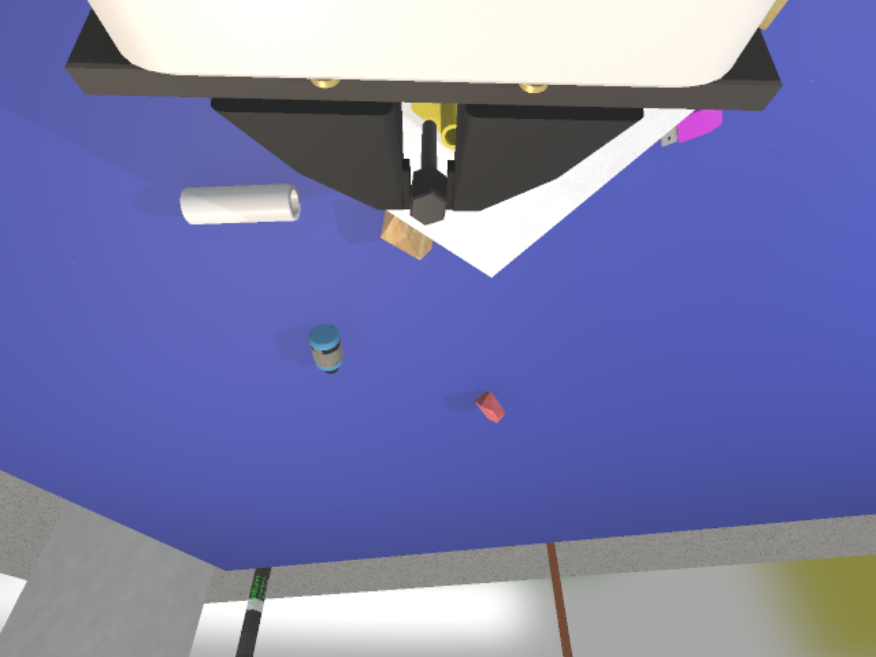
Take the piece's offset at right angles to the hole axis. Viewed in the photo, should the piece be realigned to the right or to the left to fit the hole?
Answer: Right
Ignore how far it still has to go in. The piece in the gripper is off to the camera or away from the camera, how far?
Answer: To the camera, 6.3 mm.
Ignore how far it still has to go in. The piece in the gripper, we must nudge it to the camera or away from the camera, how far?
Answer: Away from the camera, 6.3 mm.
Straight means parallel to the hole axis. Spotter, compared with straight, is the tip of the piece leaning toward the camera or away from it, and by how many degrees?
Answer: Away from the camera, 2°
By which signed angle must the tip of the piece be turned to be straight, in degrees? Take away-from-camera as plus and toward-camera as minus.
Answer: -2°
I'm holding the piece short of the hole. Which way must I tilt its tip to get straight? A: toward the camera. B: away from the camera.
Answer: A
